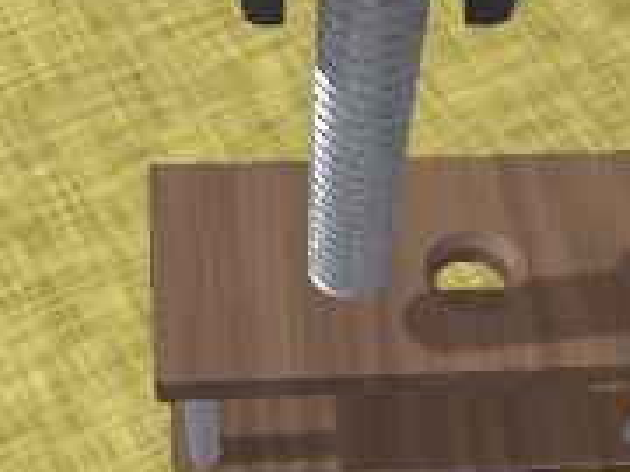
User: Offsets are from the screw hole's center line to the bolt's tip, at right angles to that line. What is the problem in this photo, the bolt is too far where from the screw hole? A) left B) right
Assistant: A
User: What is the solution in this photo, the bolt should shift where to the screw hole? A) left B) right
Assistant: B
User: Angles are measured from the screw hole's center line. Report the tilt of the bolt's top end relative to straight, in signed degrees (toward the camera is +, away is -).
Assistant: -3°
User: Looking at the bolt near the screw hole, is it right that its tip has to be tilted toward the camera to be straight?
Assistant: No
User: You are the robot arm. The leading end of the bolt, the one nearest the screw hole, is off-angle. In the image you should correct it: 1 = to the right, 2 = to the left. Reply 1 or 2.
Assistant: 2
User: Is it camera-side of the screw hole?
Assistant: Yes.
